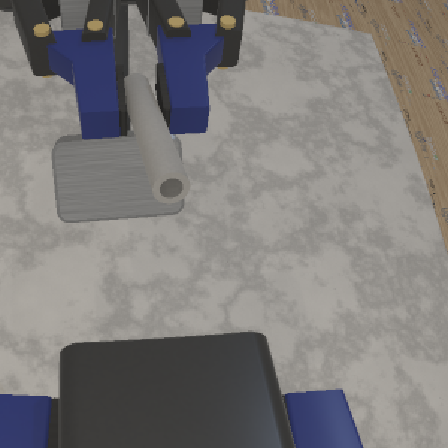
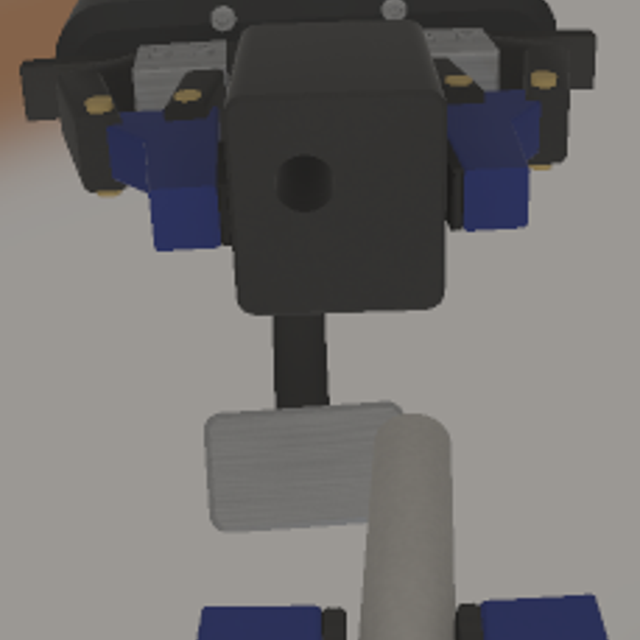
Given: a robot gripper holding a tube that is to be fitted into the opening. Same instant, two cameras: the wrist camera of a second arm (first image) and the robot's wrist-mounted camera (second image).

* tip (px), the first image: (171, 188)
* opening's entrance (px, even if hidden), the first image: (133, 410)
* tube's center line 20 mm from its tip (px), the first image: (154, 139)
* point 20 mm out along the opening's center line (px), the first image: (126, 319)
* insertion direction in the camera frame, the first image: [0.07, 0.61, -0.79]
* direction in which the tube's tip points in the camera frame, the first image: [0.16, 0.57, -0.81]
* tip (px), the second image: (412, 445)
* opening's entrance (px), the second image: (304, 184)
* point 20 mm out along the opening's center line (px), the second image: (302, 249)
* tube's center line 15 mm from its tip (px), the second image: (410, 534)
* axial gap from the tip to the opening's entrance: 47 mm
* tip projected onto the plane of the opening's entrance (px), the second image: (388, 246)
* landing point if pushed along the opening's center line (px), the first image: (206, 373)

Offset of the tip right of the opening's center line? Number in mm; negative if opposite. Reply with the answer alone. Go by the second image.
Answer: 11

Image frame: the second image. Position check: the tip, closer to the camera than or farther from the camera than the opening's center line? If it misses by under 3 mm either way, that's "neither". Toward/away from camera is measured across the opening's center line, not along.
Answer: farther

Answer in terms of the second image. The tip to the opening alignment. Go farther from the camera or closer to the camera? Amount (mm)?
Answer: 10 mm closer

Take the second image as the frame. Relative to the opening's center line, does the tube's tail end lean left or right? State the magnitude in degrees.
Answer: 5° left

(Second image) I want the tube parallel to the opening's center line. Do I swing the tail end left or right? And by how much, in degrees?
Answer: 5° right

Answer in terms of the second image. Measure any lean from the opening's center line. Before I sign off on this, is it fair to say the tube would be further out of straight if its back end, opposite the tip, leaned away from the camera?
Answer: No

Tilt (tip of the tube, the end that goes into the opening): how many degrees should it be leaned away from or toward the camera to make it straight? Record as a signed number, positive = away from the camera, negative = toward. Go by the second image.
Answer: -3°

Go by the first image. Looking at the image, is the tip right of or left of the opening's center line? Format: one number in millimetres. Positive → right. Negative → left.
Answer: 13
